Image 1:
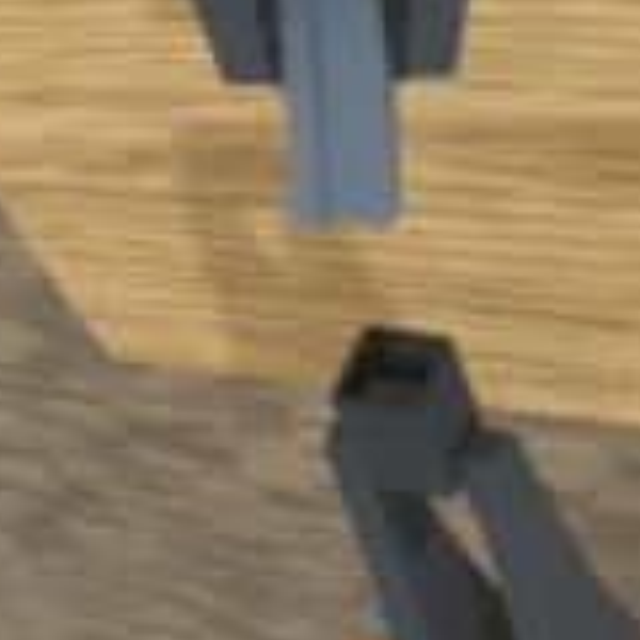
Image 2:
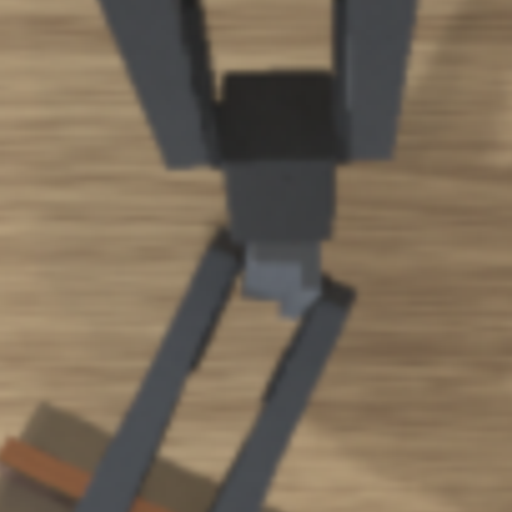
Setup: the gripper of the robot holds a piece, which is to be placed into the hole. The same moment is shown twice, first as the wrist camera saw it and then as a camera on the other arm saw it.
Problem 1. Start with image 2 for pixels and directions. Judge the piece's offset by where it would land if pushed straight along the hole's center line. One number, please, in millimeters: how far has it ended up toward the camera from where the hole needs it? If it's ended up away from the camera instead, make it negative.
-5.5 mm
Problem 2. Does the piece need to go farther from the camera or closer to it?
Closer to the camera, by 5.5 mm.
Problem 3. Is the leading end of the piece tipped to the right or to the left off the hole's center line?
right
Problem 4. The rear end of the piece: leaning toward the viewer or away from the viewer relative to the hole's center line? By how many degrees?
away, 21 degrees
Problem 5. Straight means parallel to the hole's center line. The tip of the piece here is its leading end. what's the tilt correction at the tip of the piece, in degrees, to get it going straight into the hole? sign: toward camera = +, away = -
-21°
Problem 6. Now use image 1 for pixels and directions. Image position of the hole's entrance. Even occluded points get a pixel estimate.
[390, 367]
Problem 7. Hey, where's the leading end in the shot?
[354, 217]
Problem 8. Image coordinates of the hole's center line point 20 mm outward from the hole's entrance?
[355, 282]
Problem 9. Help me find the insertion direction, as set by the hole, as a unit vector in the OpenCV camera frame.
[0.24, 0.65, 0.72]
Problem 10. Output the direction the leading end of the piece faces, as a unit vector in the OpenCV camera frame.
[0.02, 0.86, 0.51]
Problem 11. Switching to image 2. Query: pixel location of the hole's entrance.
[281, 199]
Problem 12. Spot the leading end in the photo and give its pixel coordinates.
[286, 253]
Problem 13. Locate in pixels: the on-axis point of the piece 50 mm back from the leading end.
[271, 285]
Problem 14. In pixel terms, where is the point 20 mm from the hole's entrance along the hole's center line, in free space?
[285, 259]
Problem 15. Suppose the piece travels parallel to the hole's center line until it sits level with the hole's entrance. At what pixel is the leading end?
[281, 170]
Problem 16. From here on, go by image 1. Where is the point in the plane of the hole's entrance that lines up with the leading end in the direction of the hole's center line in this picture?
[402, 340]
